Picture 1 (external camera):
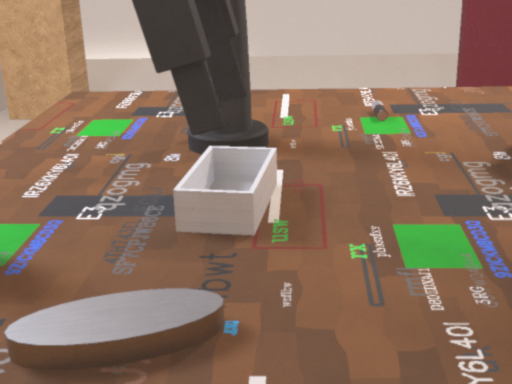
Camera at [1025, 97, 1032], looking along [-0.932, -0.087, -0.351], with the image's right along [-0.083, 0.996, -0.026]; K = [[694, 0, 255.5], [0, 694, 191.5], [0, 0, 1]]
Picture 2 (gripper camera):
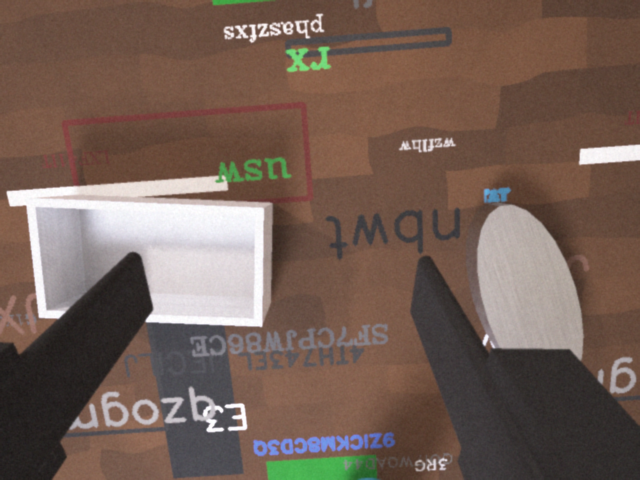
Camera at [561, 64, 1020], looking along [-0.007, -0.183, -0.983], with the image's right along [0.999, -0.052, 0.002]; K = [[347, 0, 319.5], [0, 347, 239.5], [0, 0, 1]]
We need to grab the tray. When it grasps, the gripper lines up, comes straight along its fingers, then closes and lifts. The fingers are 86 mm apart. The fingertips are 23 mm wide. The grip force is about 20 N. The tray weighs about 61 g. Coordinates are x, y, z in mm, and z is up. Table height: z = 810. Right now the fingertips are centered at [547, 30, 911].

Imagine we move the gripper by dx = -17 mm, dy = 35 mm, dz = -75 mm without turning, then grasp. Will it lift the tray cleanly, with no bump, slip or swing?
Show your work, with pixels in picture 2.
Open fingertips: [177, 176] and [342, 178]
Their height above the table: 26 mm
Way in: a finger hits the tray at [167, 204].
Answer: No

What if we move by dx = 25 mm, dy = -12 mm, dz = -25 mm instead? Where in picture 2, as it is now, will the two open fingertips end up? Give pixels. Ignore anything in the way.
[245, 289] and [458, 292]

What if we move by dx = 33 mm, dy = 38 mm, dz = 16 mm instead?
[225, 151] and [556, 156]

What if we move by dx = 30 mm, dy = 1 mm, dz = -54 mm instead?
[265, 243] and [445, 245]

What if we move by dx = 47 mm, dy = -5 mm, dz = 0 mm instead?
[293, 290] and [554, 293]

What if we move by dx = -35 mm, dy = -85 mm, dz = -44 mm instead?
[146, 423] and [319, 425]

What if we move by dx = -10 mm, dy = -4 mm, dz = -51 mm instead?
[180, 259] and [362, 261]

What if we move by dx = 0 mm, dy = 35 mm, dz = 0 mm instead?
[133, 173] and [412, 177]
